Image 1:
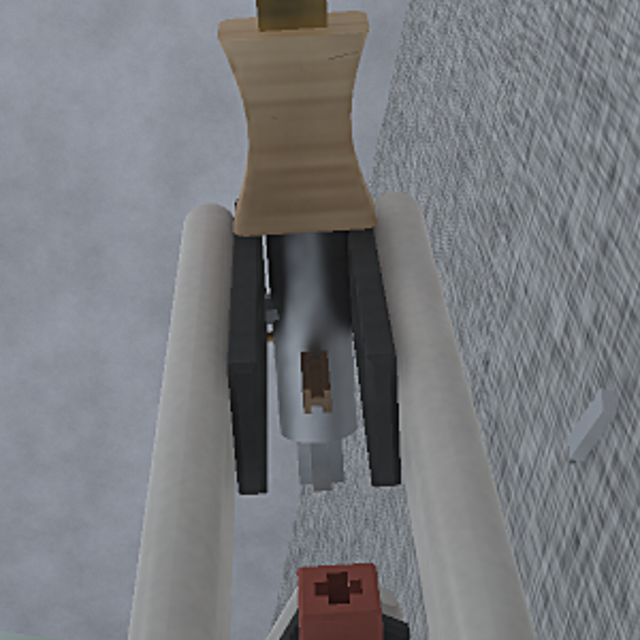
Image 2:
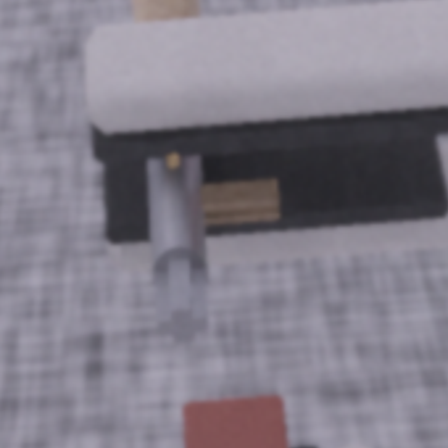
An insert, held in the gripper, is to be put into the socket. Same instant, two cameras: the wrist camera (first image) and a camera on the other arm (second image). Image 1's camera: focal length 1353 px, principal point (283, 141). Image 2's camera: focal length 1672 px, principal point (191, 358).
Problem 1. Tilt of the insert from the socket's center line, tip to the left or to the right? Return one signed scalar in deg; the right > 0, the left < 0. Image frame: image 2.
0

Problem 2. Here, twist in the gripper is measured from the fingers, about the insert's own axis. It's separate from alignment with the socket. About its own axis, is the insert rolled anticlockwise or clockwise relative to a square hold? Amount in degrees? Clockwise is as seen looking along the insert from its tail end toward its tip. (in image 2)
0°

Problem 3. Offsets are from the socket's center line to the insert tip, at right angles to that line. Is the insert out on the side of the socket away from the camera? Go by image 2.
No

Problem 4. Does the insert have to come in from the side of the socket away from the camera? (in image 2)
No
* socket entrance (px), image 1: (338, 588)
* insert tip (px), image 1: (321, 478)
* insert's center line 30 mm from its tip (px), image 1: (299, 134)
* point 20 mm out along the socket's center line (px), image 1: (325, 374)
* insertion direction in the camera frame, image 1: [0.06, 0.93, 0.36]
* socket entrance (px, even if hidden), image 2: (234, 425)
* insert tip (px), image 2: (183, 326)
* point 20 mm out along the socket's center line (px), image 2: (218, 214)
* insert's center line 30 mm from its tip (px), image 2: (168, 51)
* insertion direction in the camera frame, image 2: [0.04, 0.76, -0.65]
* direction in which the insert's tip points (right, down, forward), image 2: [0.04, 0.76, -0.65]
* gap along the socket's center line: 8.5 mm
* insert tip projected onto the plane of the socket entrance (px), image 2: (188, 422)
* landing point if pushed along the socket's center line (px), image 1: (327, 564)

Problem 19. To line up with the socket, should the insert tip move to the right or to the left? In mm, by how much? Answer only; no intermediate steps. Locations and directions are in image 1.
right, 0.8 mm

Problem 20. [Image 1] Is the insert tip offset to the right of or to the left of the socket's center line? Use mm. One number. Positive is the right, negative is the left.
-0.8
